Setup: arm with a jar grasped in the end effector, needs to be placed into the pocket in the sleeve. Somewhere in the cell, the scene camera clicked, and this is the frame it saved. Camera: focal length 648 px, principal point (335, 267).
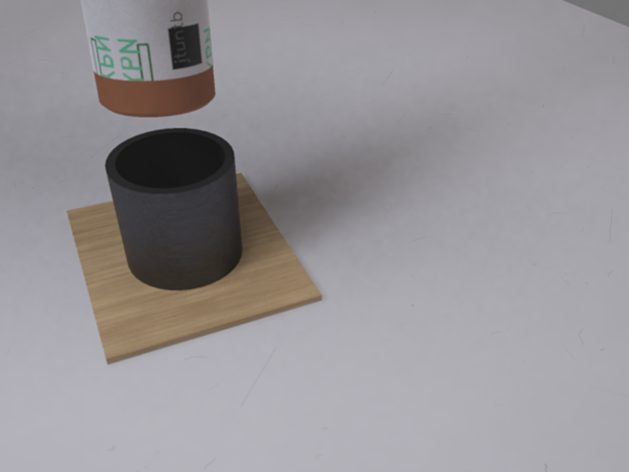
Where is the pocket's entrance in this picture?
(170, 158)
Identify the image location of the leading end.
(158, 100)
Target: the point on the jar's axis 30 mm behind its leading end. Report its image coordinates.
(147, 17)
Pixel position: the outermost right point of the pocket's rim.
(224, 152)
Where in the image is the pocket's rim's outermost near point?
(175, 187)
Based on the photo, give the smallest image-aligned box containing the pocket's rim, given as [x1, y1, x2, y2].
[115, 132, 224, 188]
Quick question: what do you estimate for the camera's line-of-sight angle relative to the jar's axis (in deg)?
73 degrees
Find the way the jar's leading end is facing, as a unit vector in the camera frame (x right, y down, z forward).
[-0.01, 0.85, 0.52]
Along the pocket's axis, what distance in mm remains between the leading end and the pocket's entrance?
27 mm
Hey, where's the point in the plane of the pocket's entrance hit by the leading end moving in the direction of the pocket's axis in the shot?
(168, 161)
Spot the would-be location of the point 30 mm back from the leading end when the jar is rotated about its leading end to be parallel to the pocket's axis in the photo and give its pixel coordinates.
(146, 20)
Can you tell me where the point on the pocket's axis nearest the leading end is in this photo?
(161, 97)
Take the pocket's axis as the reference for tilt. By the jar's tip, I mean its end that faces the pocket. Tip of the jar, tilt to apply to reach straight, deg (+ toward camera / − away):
-9°
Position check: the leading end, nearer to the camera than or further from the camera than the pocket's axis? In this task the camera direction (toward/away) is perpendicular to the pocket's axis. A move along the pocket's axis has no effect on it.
Nearer
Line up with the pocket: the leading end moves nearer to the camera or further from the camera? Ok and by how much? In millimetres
Further, 2 mm
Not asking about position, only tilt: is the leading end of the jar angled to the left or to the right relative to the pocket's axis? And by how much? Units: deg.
Left, 1 degree
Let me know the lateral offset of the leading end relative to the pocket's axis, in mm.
2 mm
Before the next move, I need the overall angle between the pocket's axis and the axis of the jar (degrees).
9 degrees
